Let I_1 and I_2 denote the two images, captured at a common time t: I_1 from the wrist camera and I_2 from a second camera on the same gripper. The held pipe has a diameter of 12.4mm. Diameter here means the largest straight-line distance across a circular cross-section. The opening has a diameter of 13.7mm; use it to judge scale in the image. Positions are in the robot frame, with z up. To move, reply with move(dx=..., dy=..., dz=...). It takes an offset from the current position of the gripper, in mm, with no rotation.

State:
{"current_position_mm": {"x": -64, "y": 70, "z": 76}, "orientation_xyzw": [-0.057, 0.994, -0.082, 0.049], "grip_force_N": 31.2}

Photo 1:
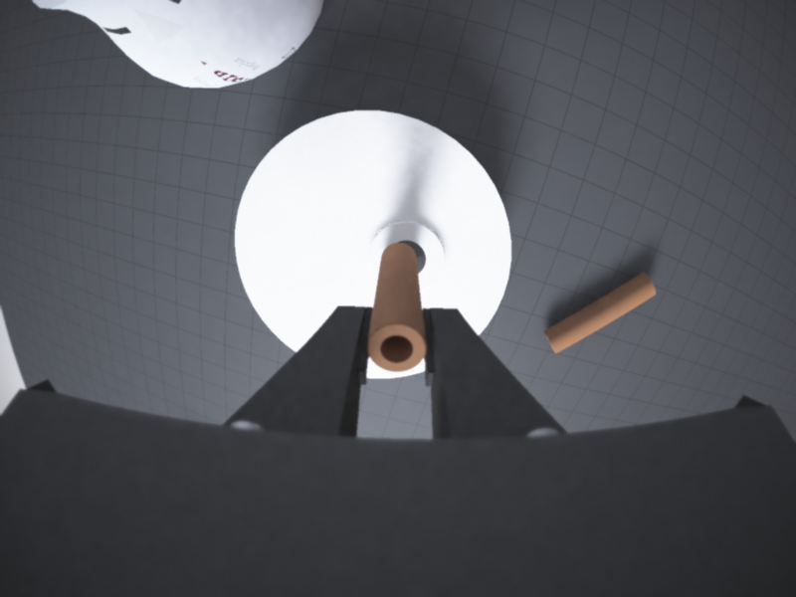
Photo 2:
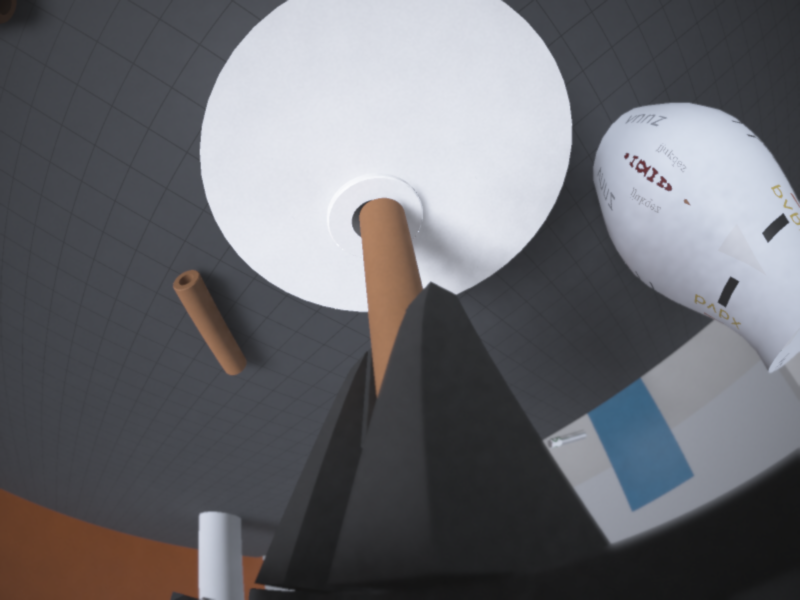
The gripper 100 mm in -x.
move(dx=-100, dy=0, dz=0)
